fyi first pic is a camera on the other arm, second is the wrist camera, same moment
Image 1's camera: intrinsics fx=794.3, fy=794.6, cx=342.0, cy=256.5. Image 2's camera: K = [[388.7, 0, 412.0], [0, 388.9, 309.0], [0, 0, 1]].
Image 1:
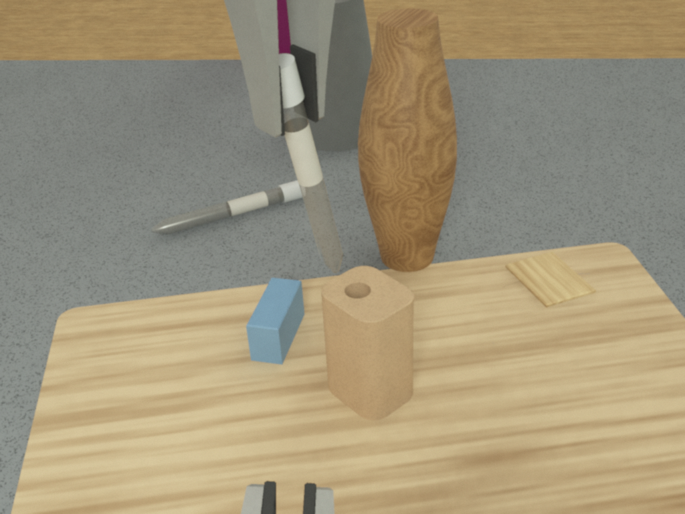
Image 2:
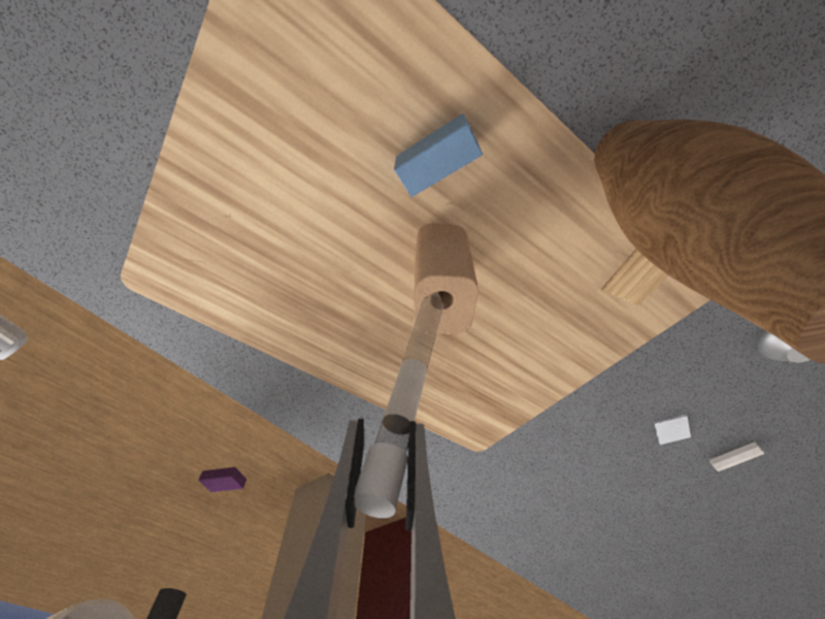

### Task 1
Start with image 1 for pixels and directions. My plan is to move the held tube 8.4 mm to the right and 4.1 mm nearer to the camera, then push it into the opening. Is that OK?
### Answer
No. Swing the held tube's tail end 9 degrees to the right and 7 degrees further from the camera, pivoting on its tip. Then make that move, and guide it straight in.
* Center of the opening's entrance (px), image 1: (357, 290)
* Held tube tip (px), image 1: (336, 271)
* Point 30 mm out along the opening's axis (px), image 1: (355, 228)
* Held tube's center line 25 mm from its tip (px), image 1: (323, 224)
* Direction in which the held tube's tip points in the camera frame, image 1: [0.19, 0.73, 0.65]
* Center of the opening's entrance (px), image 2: (441, 300)
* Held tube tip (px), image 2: (435, 294)
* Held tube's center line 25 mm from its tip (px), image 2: (425, 328)
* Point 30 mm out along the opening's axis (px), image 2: (445, 343)
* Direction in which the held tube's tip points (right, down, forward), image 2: [0.21, -0.58, 0.79]
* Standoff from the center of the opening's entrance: 7.3 mm
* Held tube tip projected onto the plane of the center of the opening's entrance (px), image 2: (435, 284)
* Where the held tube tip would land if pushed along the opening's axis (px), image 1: (336, 285)
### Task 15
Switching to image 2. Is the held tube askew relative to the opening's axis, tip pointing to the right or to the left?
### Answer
Right
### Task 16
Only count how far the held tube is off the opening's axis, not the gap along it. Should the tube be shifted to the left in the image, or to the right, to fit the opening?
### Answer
It should be shifted to the right.
